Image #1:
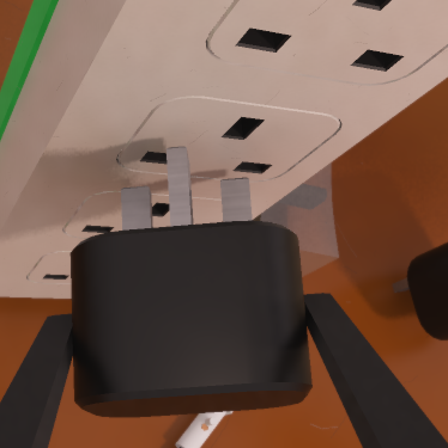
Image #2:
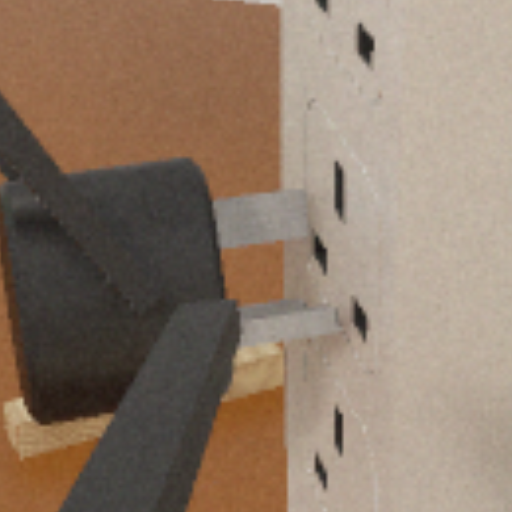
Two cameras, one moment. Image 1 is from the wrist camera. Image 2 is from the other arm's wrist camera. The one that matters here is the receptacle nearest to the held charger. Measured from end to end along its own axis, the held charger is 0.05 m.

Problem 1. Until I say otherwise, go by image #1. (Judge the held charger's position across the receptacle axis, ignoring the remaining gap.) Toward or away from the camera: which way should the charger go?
Toward the camera
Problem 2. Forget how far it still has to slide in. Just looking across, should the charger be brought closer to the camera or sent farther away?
closer
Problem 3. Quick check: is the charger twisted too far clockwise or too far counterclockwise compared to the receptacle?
counterclockwise
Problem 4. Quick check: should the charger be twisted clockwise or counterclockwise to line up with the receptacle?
clockwise
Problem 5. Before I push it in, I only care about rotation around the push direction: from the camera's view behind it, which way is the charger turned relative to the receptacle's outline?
Counterclockwise
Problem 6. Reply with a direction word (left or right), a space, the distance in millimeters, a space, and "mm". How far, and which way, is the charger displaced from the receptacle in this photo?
left 9.8 mm
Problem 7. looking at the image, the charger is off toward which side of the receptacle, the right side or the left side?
the left side
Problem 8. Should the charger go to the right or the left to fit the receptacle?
It should go to the right.
